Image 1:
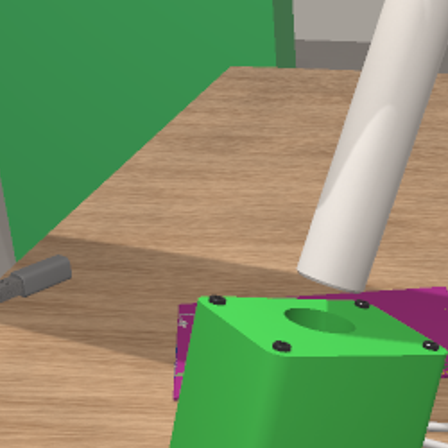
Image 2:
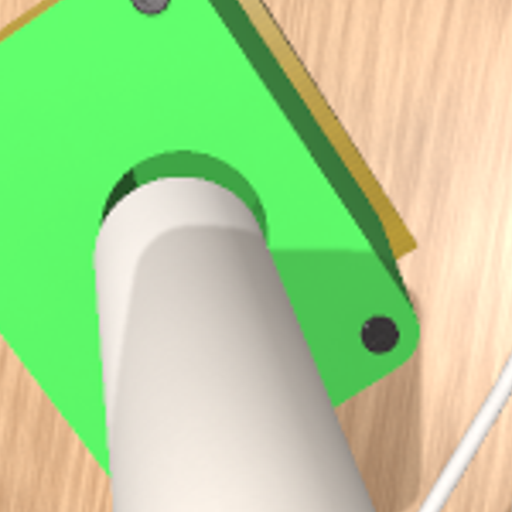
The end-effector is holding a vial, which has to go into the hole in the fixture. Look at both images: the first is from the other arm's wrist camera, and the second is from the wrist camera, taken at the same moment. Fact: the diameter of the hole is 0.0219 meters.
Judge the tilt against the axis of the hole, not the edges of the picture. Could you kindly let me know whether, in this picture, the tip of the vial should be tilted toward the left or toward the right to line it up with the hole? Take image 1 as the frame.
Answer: The tip should be tilted toward the right.

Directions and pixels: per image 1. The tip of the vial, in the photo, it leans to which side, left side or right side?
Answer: left

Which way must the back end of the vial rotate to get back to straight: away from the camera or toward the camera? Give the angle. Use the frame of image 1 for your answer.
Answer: Toward the camera, 8°

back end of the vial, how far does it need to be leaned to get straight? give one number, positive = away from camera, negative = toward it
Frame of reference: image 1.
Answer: -8°
